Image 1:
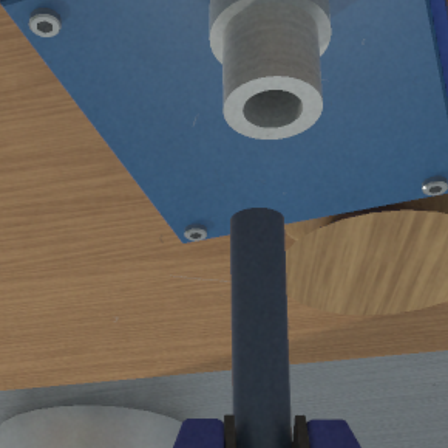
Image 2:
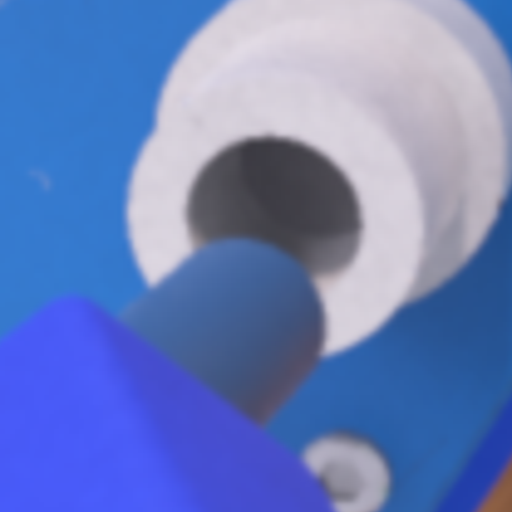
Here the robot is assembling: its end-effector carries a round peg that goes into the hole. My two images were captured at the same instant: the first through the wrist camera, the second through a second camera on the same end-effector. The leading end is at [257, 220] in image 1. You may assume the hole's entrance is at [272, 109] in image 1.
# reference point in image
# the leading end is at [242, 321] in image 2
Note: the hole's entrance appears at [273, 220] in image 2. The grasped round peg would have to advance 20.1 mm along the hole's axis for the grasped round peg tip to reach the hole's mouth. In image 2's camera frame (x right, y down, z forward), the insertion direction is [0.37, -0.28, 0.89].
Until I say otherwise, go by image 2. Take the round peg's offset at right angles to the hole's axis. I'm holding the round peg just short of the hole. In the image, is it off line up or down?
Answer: up

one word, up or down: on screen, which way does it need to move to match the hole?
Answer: down

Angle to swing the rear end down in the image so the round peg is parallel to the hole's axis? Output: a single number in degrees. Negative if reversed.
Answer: 3

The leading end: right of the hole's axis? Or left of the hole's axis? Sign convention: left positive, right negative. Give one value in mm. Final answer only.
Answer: -2.8

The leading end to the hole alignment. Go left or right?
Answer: left

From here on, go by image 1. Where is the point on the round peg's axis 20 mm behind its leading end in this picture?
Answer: [260, 352]

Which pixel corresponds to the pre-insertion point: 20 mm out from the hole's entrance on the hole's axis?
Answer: [277, 223]

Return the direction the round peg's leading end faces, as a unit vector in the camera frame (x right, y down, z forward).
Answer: [0.01, -0.95, 0.32]

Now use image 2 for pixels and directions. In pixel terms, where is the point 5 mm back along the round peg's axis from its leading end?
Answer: [212, 350]

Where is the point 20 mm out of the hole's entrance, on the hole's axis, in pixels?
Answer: [180, 340]

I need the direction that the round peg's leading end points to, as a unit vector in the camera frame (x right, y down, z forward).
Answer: [0.41, -0.23, 0.88]

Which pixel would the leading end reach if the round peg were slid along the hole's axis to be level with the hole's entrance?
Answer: [330, 201]

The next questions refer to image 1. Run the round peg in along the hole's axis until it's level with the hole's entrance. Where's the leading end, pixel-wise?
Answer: [253, 105]
